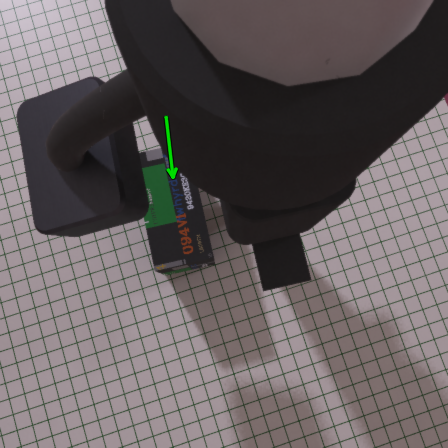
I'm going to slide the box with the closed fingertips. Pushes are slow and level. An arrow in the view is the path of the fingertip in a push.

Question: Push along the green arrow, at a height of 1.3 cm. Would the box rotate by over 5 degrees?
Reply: No

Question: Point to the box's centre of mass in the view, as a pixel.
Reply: (176, 213)
